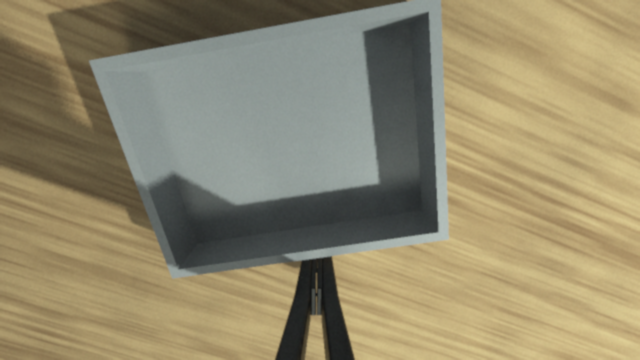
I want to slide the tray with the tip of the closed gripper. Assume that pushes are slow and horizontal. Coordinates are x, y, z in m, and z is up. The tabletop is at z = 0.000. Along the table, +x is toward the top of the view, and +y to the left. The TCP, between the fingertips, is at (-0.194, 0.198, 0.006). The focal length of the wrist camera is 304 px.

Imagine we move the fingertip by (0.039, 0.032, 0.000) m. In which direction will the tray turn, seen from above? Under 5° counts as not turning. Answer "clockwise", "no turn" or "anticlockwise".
clockwise

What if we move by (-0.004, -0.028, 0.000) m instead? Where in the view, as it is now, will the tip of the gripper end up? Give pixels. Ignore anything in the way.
(373, 273)

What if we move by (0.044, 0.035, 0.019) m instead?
(226, 198)

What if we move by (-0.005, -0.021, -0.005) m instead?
(358, 268)
